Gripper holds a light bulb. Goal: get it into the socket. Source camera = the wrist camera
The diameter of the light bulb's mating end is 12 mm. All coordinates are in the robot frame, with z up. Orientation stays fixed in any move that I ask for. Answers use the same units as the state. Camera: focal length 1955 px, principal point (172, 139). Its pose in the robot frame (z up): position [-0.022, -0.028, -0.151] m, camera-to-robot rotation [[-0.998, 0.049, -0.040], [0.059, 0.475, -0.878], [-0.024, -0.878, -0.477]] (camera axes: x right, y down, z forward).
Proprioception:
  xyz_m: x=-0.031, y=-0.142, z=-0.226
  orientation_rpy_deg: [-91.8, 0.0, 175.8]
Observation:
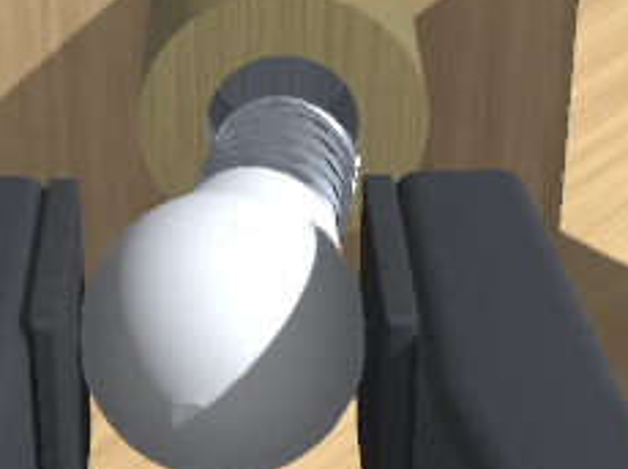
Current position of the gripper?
x=-0.031, y=-0.142, z=-0.226
